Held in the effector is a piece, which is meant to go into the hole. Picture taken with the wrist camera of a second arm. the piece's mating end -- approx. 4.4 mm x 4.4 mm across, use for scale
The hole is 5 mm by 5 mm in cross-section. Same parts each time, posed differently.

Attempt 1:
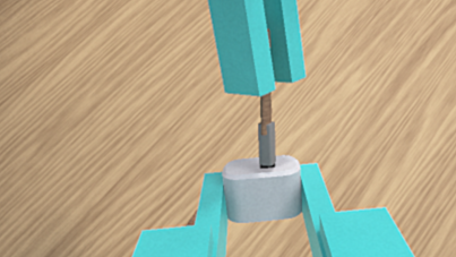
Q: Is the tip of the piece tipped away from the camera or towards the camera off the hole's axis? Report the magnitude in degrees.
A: Towards, 3.9°
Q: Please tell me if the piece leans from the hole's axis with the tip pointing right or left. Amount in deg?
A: Left, 2.8°

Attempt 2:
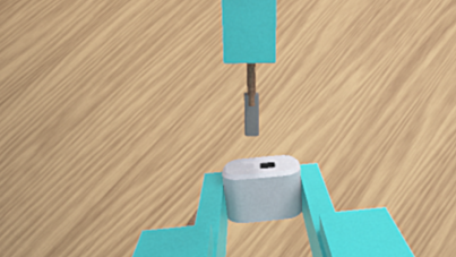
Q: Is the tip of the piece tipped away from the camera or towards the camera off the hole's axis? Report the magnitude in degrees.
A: Away, 0.5°
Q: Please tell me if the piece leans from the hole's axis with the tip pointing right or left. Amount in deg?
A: Left, 4.3°

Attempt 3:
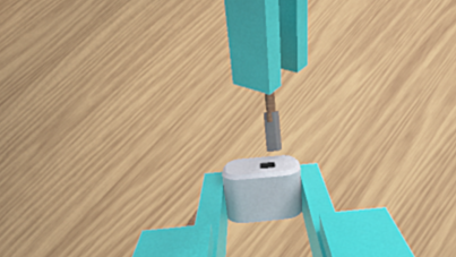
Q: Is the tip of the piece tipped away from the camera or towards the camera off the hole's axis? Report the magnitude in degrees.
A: Towards, 12.5°
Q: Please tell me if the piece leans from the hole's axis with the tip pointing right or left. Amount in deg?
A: Right, 0.5°

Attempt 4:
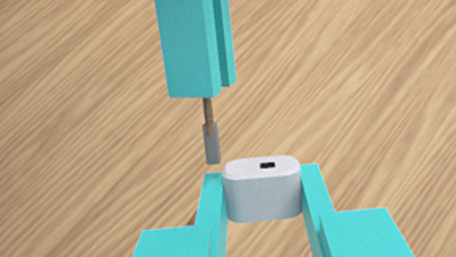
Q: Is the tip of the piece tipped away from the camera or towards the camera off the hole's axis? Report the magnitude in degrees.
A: Towards, 4.2°

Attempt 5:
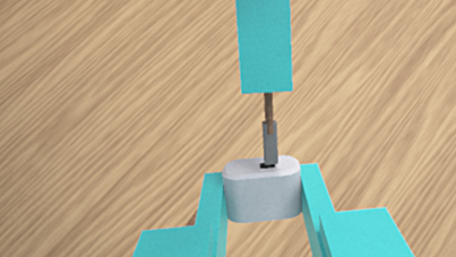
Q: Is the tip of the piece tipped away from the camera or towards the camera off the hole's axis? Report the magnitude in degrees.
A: Towards, 2.8°
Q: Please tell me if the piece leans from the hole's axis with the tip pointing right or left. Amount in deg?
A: Left, 1.7°

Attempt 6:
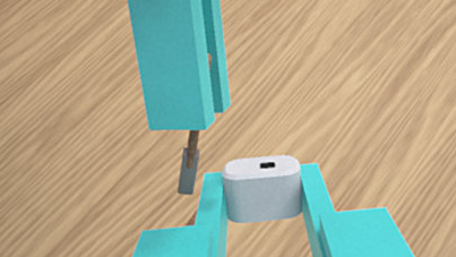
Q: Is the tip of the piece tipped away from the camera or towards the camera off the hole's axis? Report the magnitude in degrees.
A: Away, 12.8°
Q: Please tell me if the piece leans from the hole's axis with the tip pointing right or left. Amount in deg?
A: Left, 14.7°

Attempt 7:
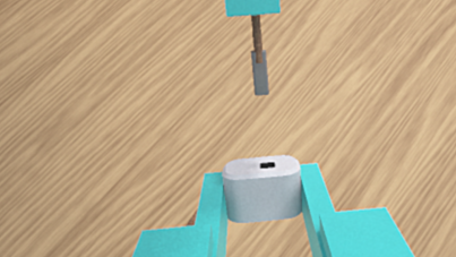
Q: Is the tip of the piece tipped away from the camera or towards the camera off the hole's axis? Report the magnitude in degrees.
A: 0.0°
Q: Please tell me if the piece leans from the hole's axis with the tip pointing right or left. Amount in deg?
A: 0.0°

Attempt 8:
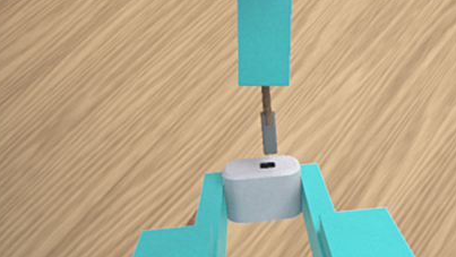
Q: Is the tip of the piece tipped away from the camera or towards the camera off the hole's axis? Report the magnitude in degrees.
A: Towards, 0.3°
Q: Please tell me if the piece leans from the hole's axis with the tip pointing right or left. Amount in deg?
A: 0.0°
